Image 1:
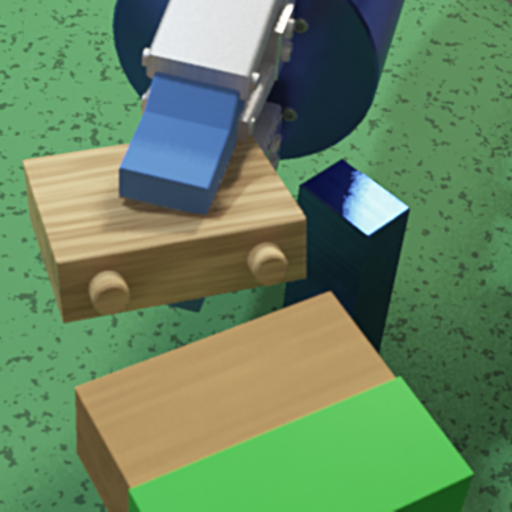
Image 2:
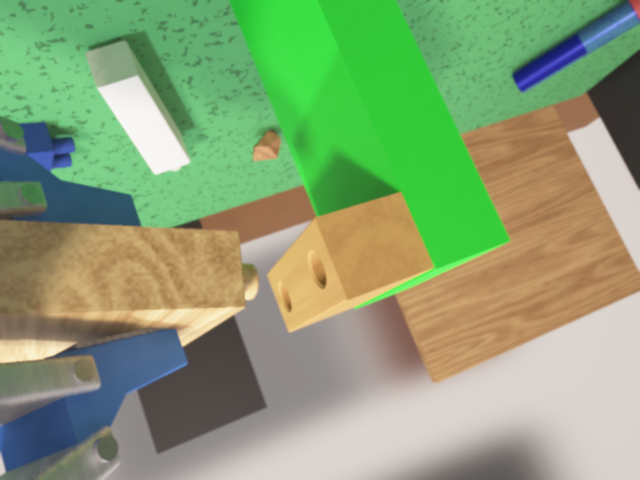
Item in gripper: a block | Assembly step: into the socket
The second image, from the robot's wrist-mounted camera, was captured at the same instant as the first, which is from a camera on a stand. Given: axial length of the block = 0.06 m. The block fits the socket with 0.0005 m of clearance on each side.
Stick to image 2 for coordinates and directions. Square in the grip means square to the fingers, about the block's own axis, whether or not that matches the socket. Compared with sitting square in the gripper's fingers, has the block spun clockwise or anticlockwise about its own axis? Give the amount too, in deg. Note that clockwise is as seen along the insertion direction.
1° clockwise

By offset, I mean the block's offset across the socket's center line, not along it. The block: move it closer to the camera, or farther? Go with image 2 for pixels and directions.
Farther

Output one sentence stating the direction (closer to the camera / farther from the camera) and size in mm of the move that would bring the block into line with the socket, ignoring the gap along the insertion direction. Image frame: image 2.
Move it 9.5 mm farther from the camera.

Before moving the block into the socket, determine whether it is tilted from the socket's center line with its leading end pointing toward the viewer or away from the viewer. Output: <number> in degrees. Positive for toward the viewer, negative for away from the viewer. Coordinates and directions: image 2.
-10

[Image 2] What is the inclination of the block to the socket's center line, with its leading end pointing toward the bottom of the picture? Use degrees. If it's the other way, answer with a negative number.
17

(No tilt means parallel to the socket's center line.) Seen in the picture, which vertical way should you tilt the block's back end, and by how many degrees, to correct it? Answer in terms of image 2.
Down, 17°
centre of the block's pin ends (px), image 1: [193, 285]
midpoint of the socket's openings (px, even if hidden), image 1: [204, 369]
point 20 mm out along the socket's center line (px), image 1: [165, 308]
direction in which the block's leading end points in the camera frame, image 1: [0.31, 0.47, -0.83]
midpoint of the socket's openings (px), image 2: [298, 284]
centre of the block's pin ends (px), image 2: [226, 300]
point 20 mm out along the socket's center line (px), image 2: [239, 305]
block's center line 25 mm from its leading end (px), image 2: [134, 302]
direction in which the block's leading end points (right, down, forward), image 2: [0.87, 0.04, 0.50]
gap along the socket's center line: 24.8 mm
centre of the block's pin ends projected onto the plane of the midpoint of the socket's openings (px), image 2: [305, 273]
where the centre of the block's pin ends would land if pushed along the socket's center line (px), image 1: [242, 359]

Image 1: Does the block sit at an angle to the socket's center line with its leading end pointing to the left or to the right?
left

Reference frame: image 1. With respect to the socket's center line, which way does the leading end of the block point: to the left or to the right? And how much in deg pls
5° left
